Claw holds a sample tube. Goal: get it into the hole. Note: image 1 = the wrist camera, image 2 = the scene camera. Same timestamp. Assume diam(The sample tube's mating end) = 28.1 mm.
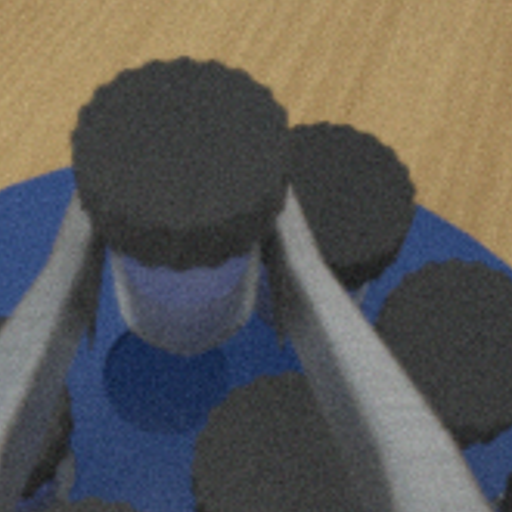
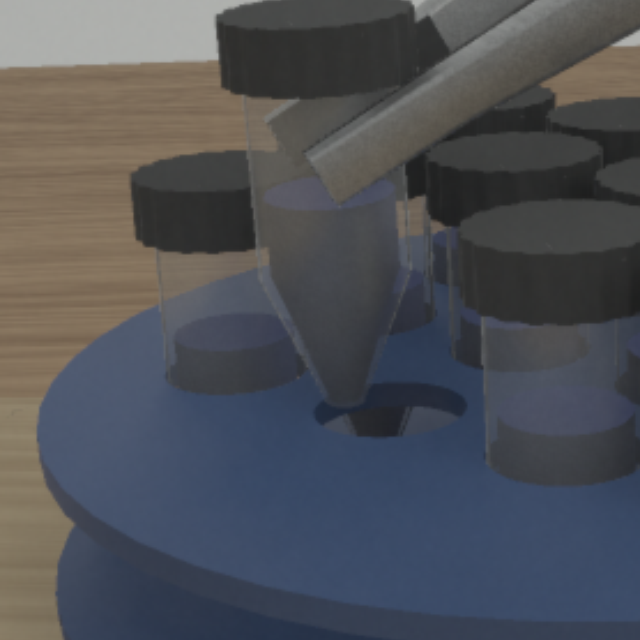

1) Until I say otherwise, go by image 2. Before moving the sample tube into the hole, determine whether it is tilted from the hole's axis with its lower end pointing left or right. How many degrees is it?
right, 1 degree
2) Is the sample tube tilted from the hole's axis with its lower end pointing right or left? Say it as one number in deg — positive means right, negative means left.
+1
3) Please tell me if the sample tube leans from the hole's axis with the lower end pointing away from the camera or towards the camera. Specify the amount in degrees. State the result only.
away, 1 degree
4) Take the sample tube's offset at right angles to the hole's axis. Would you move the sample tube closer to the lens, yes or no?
Yes
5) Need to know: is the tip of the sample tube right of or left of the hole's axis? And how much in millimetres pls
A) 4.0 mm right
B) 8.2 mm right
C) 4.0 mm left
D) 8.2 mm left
D
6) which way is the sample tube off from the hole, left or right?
left
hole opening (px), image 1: (165, 374)
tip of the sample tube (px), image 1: (187, 343)
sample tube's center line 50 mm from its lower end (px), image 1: (184, 221)
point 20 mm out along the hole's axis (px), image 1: (164, 337)
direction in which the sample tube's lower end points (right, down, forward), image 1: [0.03, 0.55, 0.84]
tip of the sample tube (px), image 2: (346, 400)
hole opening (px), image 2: (390, 408)
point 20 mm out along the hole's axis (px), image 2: (384, 306)
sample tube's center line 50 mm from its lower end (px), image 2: (325, 142)
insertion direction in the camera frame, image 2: [0.04, 0.95, 0.30]
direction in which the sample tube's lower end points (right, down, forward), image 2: [0.05, 0.94, 0.33]
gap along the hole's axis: 0.9 mm
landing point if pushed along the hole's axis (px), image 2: (346, 405)
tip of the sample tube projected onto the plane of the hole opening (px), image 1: (187, 345)
